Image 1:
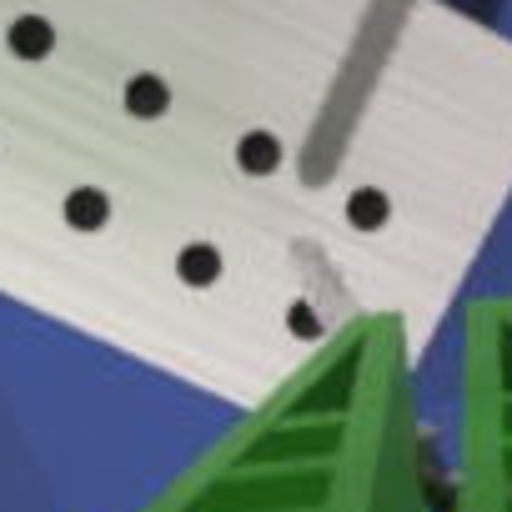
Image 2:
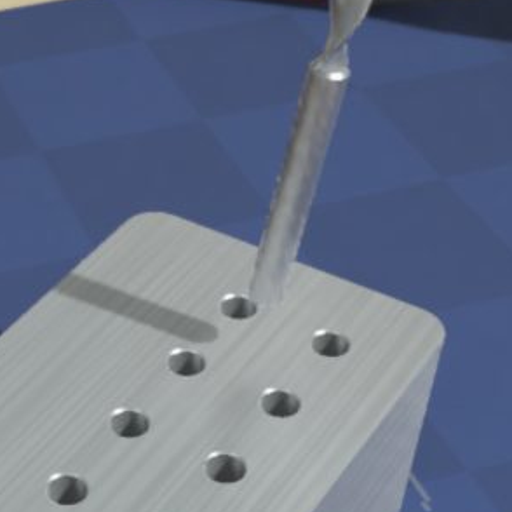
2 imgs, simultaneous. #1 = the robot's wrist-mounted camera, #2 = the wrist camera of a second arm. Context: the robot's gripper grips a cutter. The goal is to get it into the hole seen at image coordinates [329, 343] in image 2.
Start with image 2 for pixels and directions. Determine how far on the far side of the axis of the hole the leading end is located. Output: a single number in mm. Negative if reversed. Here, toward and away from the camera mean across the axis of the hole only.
-2
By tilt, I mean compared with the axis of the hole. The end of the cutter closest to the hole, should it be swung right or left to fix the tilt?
It should be swung right.
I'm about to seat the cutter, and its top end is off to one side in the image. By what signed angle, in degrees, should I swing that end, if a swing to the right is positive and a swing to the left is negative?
-7°
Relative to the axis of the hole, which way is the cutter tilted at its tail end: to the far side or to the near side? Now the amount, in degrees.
3° to the far side
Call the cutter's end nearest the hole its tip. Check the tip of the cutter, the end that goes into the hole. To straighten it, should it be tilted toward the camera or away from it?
Away from it
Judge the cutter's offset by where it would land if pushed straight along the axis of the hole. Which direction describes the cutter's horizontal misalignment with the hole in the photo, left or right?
Left
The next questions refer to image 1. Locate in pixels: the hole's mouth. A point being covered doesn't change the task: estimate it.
(309, 318)
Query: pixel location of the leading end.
(304, 253)
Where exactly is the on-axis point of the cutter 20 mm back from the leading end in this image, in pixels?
(364, 351)
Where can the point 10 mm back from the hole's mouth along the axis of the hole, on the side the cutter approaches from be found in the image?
(332, 351)
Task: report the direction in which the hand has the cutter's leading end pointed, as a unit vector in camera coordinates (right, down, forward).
[-0.26, -0.33, 0.91]
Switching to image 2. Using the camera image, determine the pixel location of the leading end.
(264, 297)
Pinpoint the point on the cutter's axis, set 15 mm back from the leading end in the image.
(304, 156)
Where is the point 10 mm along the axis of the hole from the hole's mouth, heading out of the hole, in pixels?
(344, 259)
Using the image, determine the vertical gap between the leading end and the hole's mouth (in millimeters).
6
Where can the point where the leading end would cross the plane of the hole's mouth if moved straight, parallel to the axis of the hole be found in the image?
(257, 349)
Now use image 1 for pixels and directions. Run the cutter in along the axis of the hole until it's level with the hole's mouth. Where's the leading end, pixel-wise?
(290, 235)
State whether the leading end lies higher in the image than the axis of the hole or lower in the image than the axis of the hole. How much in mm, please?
7 mm higher
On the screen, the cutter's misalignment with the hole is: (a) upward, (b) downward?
(a) upward
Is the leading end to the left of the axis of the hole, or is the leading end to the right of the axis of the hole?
left
